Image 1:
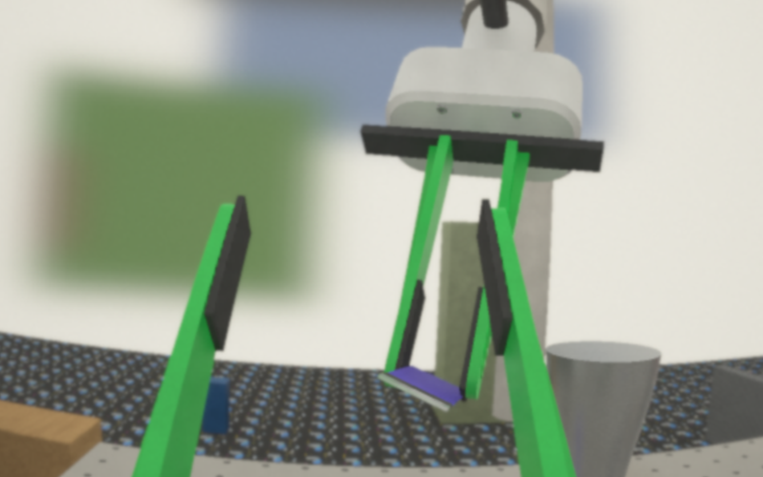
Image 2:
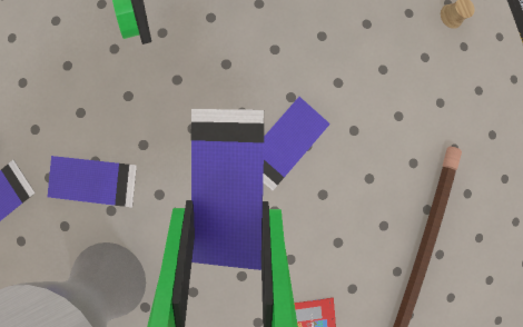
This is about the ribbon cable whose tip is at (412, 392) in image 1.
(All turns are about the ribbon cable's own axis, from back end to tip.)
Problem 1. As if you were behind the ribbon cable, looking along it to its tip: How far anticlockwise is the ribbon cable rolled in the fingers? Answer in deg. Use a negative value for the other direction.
17
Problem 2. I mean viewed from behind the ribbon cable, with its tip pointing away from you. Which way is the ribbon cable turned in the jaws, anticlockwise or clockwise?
anticlockwise
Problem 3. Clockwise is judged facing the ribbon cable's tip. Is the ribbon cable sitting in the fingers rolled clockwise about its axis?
yes
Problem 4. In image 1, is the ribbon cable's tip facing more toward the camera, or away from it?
toward
